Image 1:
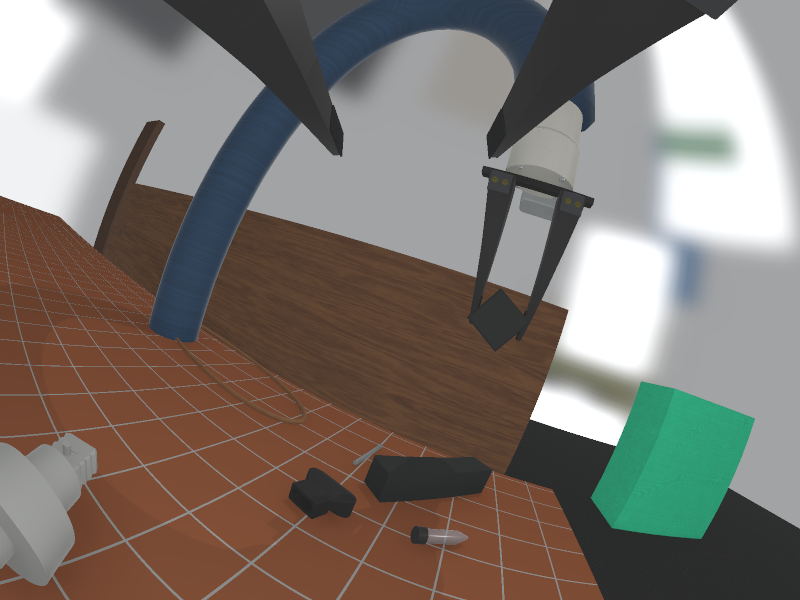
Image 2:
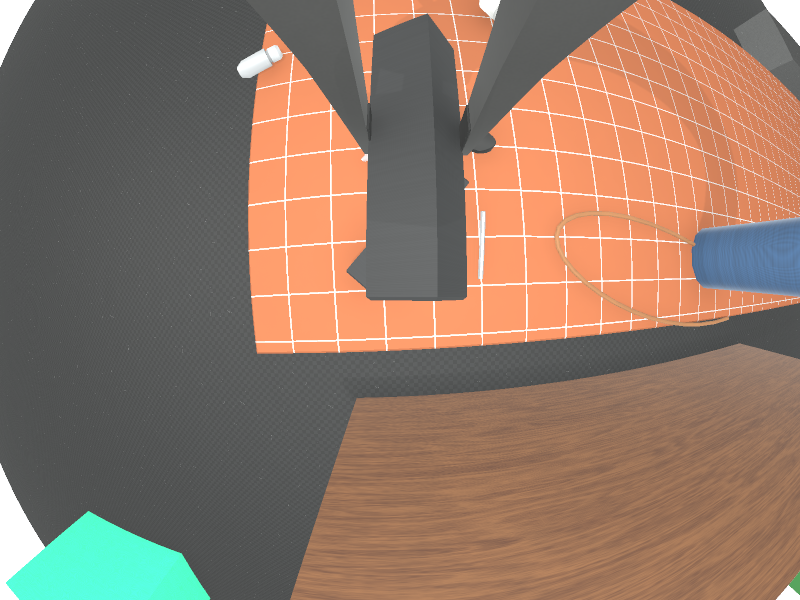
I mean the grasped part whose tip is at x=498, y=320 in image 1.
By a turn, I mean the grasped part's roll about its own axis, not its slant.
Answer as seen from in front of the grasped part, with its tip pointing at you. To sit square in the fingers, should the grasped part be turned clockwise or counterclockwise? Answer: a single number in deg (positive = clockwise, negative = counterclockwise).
-31
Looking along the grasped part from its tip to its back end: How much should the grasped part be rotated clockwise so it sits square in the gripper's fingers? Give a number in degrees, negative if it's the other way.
-31
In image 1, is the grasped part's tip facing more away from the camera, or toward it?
toward
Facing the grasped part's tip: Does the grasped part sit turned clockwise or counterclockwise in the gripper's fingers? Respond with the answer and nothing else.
clockwise
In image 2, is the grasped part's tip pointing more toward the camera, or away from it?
away
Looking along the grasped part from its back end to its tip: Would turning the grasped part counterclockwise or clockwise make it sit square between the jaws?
clockwise
